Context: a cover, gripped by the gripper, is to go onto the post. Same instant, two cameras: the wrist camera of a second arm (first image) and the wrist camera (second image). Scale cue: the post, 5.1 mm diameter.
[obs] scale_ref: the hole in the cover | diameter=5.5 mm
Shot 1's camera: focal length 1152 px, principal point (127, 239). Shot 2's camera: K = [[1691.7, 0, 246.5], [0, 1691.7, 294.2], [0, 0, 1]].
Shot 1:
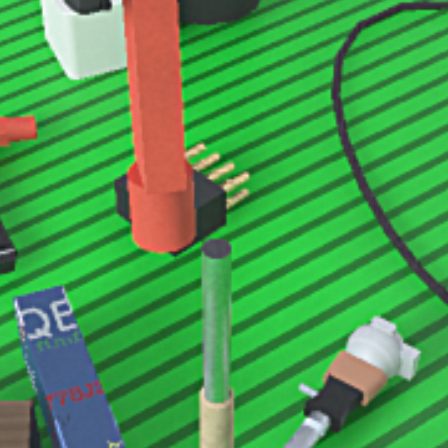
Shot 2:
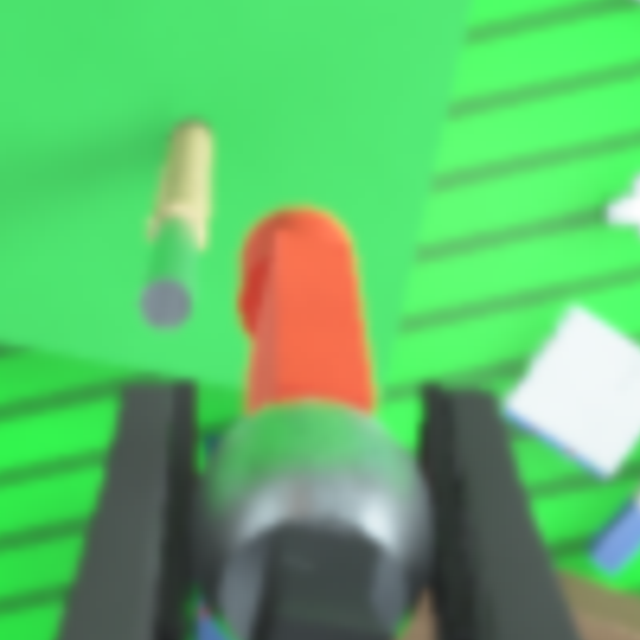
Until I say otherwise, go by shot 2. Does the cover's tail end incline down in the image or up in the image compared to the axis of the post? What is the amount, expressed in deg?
7° down

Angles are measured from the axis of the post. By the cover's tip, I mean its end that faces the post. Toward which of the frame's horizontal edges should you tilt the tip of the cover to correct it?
Toward the bottom edge

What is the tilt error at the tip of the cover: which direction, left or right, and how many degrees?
Right, 2°

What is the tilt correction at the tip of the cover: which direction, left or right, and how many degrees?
Left, 2°

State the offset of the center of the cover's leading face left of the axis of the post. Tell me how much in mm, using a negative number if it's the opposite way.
-11.7

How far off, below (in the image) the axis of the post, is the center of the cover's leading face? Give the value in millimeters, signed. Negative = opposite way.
-6.8

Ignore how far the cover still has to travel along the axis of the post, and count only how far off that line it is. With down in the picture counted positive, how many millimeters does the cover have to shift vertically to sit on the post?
6.8 mm

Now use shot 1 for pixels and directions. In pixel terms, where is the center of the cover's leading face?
(164, 234)

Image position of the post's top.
(216, 248)

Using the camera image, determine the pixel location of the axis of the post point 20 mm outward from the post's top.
(216, 156)

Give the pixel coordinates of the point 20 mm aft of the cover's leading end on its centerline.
(156, 122)

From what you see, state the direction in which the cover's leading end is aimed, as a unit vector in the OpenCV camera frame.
[0.07, 0.81, 0.59]

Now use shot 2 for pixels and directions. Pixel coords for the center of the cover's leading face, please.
(296, 260)

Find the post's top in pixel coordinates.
(166, 304)

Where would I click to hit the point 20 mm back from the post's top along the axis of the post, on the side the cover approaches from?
(158, 356)

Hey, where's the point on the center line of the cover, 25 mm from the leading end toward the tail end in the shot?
(302, 367)

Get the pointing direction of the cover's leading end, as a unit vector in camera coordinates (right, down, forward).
[0.01, -0.33, 0.94]

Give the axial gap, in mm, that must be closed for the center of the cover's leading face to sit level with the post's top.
13.4 mm

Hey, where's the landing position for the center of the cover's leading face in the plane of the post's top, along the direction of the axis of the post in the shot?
(290, 233)

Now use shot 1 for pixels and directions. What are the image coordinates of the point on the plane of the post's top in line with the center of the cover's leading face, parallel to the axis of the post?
(167, 295)
